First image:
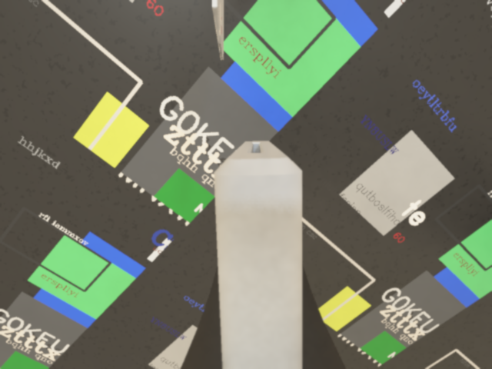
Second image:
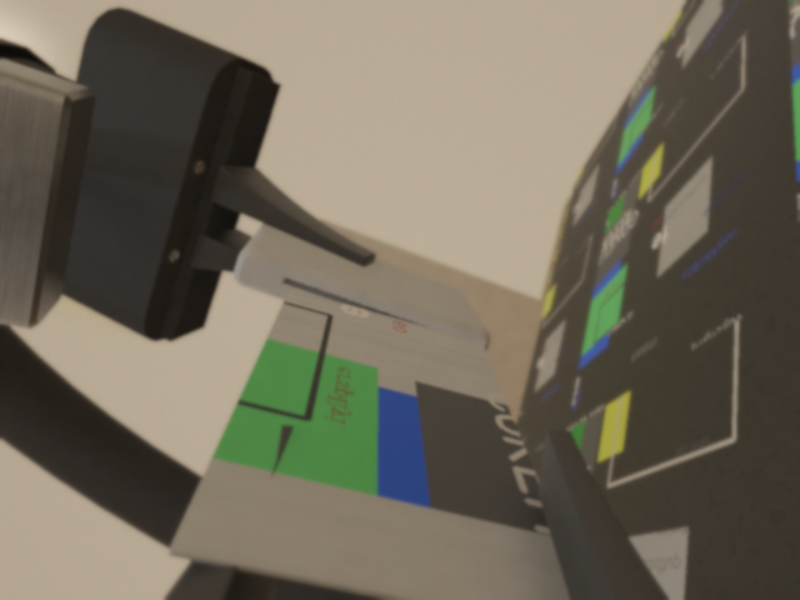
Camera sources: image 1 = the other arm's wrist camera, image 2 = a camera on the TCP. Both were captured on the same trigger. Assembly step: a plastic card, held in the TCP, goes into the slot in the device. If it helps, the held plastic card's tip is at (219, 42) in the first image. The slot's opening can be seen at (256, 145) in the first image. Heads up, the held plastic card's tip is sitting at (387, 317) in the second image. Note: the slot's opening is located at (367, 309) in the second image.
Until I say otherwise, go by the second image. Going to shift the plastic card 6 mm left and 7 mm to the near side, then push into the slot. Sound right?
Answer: No. That move goes the wrong way. Tilt the plastic card's rear end 3.4 deg right, pivoting on its tip. Turn it 4.5 deg clockwise, as seen from its rear end. Shift the plastic card 6 mm left and 7 mm to the far side. Then guide it straight in.
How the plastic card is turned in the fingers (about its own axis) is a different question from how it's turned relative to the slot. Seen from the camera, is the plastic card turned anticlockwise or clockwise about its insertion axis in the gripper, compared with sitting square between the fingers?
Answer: Clockwise
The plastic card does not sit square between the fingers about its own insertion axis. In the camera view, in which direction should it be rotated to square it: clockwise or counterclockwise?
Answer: Counterclockwise
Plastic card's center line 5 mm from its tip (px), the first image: (219, 21)
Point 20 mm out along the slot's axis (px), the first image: (254, 66)
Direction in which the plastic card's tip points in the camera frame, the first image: [-0.02, 0.98, 0.20]
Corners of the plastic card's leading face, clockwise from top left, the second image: (294, 289), (477, 340), (475, 343), (294, 292)
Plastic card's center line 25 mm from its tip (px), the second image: (389, 360)
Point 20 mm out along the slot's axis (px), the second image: (370, 334)
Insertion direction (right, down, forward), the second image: [-0.09, -0.33, 0.94]
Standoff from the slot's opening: 26 mm
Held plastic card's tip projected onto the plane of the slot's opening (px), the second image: (382, 287)
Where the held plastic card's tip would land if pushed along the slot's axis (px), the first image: (223, 146)
